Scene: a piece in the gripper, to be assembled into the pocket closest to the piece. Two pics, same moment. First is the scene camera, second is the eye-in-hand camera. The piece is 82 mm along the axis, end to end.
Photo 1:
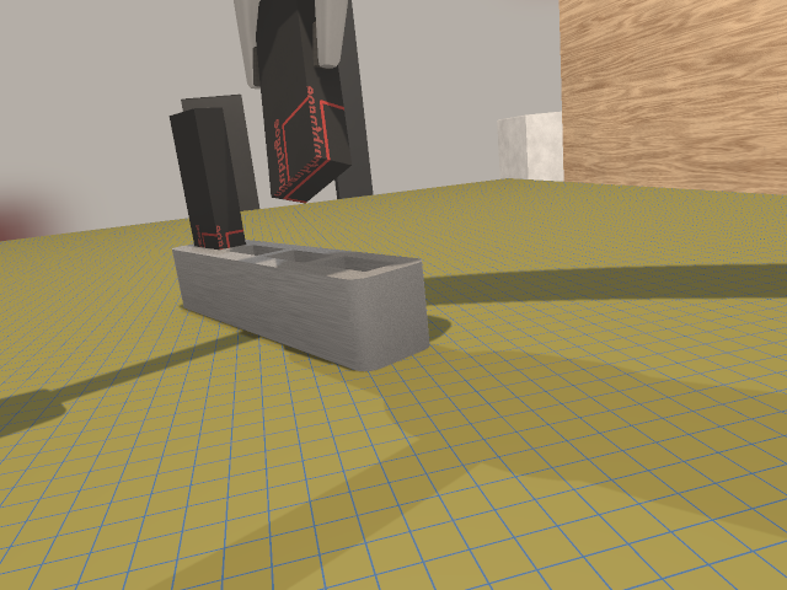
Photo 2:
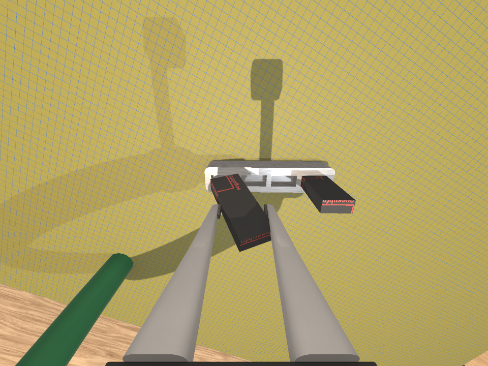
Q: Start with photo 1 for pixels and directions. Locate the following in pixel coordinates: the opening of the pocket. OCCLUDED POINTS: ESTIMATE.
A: (353, 263)
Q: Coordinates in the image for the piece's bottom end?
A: (310, 182)
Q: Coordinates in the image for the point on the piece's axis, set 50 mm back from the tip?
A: (295, 60)
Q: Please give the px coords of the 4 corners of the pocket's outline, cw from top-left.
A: (312, 264), (344, 256), (397, 262), (365, 271)
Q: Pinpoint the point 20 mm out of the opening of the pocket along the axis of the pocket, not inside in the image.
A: (347, 209)
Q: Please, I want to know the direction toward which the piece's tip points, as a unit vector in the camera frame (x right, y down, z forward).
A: [0.14, 0.96, -0.26]
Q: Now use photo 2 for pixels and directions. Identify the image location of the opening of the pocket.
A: (223, 180)
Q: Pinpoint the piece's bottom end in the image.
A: (224, 181)
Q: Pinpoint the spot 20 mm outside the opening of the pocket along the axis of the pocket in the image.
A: (222, 186)
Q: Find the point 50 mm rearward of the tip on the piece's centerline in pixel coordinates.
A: (242, 213)
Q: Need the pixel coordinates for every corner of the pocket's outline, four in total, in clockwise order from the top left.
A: (210, 175), (236, 175), (236, 186), (211, 186)
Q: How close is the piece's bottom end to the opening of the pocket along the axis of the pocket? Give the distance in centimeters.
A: 3.12 cm
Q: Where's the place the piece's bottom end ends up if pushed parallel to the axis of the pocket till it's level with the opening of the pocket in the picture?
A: (226, 172)
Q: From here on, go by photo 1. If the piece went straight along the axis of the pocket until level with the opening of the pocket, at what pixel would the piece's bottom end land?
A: (322, 268)
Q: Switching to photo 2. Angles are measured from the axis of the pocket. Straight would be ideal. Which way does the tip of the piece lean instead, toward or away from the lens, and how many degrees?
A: Toward the lens, 11°
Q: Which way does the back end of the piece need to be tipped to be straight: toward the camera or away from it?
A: The back end needs to be tipped toward the camera.
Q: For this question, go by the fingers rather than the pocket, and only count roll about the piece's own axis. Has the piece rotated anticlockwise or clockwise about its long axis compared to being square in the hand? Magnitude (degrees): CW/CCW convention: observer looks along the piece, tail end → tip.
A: clockwise, 4 degrees
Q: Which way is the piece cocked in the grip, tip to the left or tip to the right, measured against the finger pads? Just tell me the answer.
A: left
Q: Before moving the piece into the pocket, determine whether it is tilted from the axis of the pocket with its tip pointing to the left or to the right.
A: left
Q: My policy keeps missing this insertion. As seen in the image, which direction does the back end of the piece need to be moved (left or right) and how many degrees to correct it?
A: Left, 28 degrees
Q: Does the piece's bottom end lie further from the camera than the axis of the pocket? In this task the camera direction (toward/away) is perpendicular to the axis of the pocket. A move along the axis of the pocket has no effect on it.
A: no
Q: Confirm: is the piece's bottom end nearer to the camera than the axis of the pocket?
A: yes
